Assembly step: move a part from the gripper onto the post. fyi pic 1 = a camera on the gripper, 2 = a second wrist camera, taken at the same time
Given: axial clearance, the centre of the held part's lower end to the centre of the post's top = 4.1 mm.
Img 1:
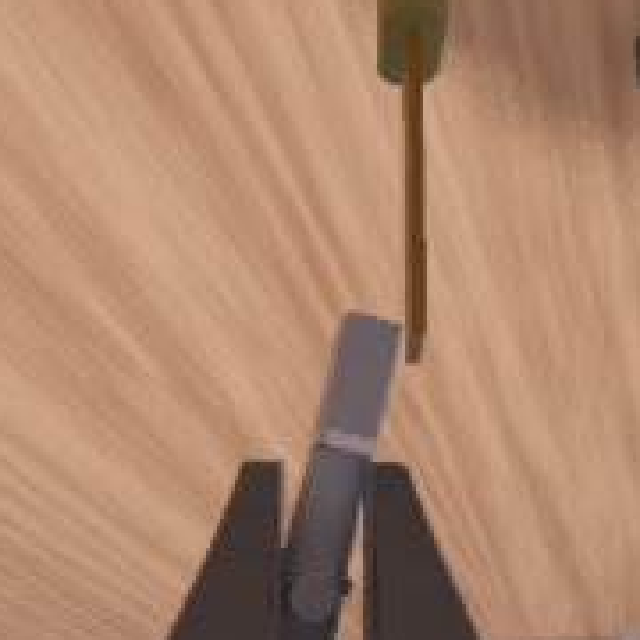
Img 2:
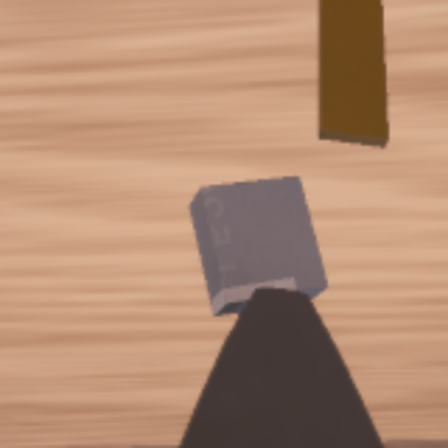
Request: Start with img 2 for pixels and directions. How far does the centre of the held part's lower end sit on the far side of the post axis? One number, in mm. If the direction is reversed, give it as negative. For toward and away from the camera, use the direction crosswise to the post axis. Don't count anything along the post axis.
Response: 3.8
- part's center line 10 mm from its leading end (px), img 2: (264, 273)

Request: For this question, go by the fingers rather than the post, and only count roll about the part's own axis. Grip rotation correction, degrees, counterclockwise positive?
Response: +4.1°

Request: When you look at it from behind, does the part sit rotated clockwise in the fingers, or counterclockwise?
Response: clockwise
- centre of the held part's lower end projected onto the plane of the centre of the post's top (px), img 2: (245, 159)
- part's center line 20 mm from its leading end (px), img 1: (324, 520)
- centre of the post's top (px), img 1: (416, 348)
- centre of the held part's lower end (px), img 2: (244, 189)
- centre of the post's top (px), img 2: (353, 141)

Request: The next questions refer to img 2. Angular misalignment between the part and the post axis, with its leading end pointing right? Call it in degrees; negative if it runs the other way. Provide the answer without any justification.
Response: -15.1
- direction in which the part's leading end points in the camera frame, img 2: [-0.24, -0.92, 0.30]
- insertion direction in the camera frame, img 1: [0.01, -0.96, 0.29]
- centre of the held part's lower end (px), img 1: (368, 328)
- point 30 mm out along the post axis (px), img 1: (420, 605)
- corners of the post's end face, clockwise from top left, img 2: (320, 132), (388, 142), (385, 150), (317, 140)
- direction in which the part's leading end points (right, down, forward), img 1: [0.22, -0.97, -0.02]
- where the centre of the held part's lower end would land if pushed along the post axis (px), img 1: (368, 292)

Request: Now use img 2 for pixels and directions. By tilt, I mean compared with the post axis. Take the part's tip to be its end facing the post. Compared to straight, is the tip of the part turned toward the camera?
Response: Yes

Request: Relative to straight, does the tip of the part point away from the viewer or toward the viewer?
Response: toward
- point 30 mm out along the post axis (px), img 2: (358, 398)

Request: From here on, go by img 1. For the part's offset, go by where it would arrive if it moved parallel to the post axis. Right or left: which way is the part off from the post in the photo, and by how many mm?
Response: Left, 5.1 mm

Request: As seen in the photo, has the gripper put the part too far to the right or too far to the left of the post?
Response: It has put it too far to the left.

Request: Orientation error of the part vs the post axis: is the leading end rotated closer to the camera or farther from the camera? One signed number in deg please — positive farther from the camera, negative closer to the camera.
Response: -17.1

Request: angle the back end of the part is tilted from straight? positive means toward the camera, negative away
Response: -17.1°
